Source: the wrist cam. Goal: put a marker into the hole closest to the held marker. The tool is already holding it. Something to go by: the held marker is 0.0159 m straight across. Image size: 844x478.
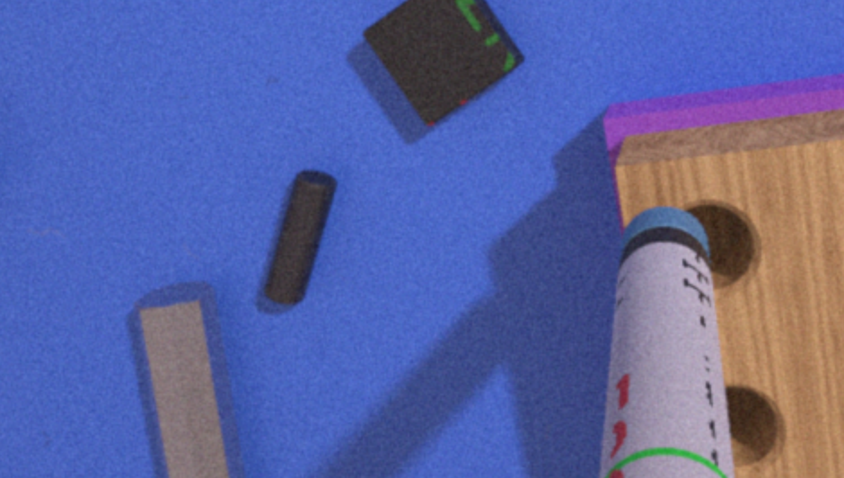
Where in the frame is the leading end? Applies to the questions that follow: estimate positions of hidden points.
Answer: (664, 244)
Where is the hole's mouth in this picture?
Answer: (708, 250)
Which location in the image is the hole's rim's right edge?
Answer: (754, 252)
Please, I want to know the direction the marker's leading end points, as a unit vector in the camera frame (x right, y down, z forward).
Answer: [0.08, -0.26, 0.96]
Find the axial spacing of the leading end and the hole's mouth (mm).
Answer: 7.7
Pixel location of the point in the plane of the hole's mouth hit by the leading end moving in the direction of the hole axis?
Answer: (665, 230)
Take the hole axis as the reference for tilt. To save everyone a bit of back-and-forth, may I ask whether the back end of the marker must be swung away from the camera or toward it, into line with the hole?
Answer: Toward
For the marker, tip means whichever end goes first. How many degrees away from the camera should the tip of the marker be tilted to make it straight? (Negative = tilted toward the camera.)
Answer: 6.3°
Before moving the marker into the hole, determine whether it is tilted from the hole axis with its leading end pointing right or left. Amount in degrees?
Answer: 2.2° left
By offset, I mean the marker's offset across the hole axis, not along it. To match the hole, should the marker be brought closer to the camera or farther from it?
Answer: Farther
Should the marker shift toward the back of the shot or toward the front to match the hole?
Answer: Toward the back
